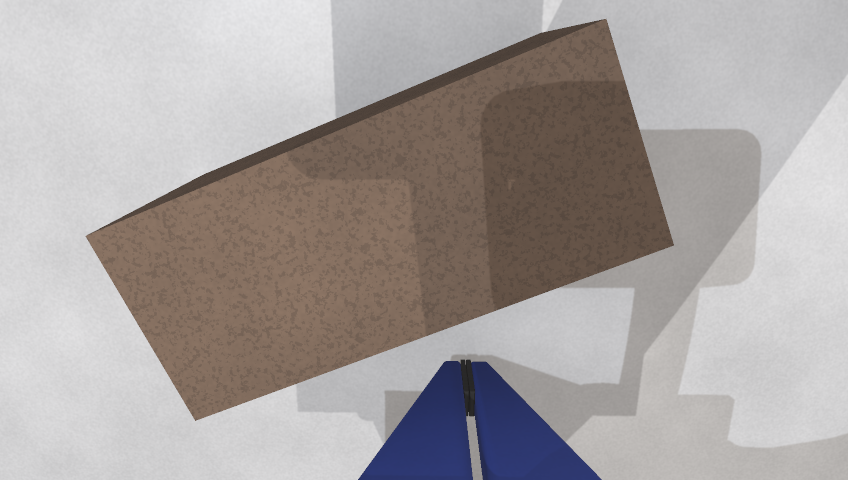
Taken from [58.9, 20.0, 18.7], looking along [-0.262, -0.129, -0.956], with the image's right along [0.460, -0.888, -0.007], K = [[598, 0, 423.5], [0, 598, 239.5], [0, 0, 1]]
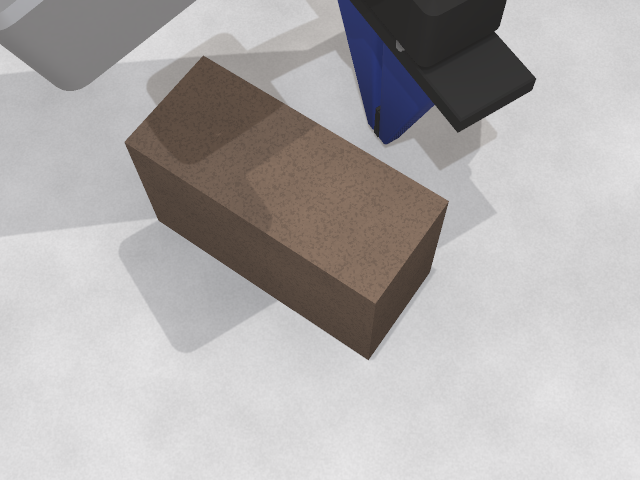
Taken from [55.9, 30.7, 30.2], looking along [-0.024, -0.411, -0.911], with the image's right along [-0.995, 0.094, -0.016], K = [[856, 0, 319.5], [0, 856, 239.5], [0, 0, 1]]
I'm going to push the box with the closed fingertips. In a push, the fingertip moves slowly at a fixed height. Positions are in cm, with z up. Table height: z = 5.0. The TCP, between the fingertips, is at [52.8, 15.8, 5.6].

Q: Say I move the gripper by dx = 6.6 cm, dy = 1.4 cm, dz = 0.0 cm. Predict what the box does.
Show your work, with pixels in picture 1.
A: The push goes from [465, 370] to [557, 97].
In picture 1, it goes mostly up.
The center of mass is at [389, 202]. Projected to the push's height, it's at [394, 182].
The push's line passes right of the center of mass.
Pushing up, right of the center of mass, turns it counterclockwise.
Answer: It slides, and turns counterclockwise by about 35° (seen from above).
